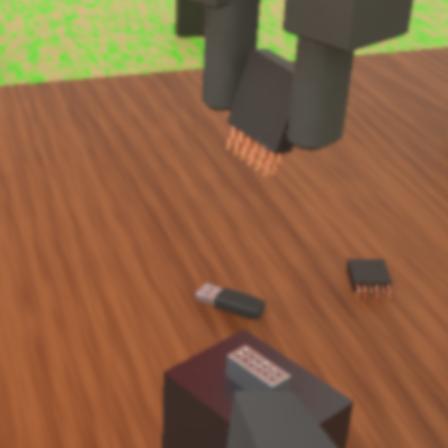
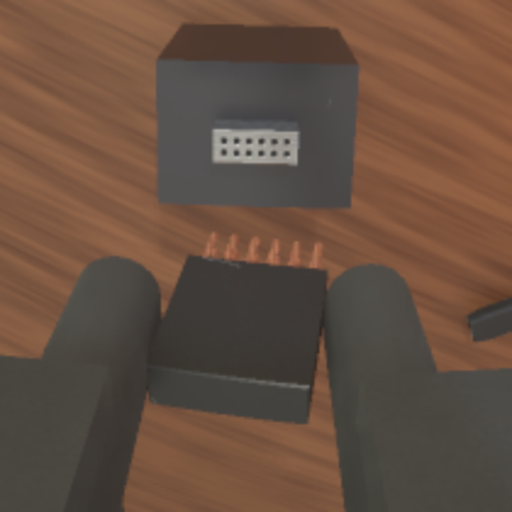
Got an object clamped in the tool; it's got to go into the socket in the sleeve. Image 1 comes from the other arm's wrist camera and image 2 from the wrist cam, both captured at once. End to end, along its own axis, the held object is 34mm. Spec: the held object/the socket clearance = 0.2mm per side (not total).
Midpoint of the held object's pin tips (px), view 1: (249, 161)
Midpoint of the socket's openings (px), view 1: (258, 364)
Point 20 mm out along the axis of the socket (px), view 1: (262, 321)
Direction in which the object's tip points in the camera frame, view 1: [-0.26, 0.83, 0.50]
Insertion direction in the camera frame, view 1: [-0.01, 0.85, 0.53]
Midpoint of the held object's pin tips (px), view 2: (265, 249)
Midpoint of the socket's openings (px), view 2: (255, 147)
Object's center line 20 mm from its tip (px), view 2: (244, 329)
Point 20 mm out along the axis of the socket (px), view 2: (254, 172)
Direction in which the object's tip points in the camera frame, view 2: [0.15, -0.40, 0.90]
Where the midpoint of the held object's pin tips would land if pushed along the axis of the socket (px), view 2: (266, 112)
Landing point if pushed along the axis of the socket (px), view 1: (234, 372)
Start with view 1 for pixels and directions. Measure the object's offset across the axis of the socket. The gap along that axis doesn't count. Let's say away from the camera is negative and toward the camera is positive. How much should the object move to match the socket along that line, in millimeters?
-5.8 mm
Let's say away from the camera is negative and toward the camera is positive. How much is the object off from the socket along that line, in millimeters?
+5.8 mm
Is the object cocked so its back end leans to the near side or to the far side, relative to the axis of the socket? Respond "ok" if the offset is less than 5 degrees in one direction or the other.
ok
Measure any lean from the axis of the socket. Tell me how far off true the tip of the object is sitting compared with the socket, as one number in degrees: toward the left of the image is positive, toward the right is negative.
14.2°
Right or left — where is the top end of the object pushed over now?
It is pushed over to the right.
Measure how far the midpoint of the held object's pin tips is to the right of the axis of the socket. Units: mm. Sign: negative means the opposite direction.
-8.9
